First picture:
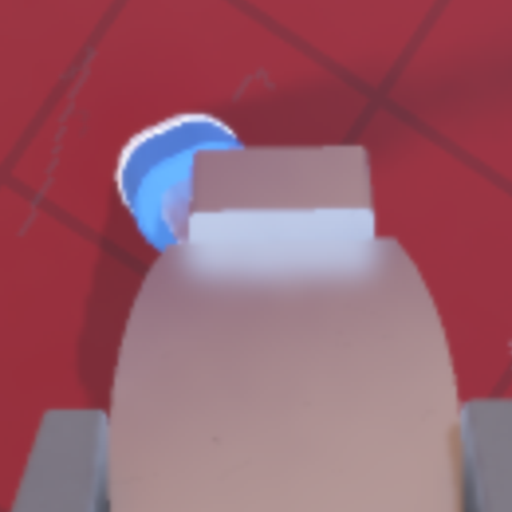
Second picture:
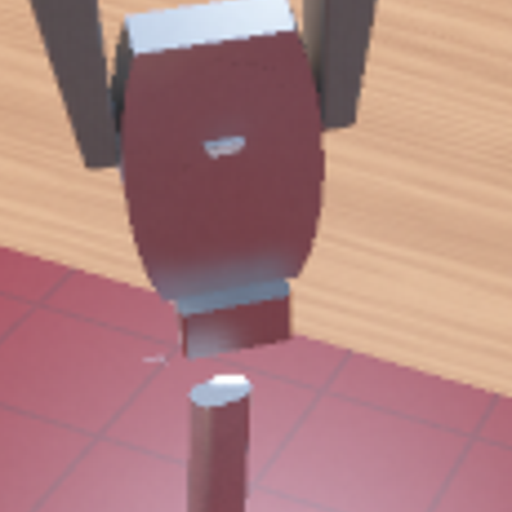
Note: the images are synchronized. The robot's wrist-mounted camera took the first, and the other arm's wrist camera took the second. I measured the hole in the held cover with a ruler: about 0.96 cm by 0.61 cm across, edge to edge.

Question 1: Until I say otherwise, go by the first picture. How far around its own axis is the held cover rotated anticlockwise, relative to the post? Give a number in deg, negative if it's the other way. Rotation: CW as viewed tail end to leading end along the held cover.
-20
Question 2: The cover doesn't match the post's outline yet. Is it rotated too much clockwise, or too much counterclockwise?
It's rotated too much clockwise.
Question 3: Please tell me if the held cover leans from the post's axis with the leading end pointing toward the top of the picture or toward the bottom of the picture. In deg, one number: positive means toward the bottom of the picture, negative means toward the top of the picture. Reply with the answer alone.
-20
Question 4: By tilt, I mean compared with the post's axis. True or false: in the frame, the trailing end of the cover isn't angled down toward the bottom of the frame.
False
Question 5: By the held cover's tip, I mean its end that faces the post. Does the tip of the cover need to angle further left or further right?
Further left
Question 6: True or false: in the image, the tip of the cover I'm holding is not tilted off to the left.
True
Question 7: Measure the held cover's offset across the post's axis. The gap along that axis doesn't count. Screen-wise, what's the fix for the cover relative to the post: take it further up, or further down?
Take it further down on the screen.
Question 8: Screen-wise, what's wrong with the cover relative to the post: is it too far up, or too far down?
It's too far up on the screen.
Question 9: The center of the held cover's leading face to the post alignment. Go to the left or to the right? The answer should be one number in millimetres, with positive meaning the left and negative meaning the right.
+2.1
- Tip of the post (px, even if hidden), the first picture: [245, 258]
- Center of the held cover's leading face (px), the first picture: [281, 206]
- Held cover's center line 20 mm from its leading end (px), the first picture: [283, 326]
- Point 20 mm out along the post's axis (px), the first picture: [275, 298]
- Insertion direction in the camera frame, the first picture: [-0.16, 0.03, 0.99]
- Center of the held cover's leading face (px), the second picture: [231, 317]
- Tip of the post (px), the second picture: [220, 391]
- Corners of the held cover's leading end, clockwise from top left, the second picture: [170, 294], [275, 274], [292, 341], [185, 361]
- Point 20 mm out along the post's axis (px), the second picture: [225, 276]
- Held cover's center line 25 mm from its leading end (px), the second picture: [223, 214]
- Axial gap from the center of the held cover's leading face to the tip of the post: 8.6 mm
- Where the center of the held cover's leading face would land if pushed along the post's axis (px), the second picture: [229, 365]
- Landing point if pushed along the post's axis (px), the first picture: [268, 192]
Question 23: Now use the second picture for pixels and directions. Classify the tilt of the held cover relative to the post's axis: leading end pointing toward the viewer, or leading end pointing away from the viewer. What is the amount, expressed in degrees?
21° away
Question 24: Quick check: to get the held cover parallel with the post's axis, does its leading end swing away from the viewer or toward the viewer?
Toward
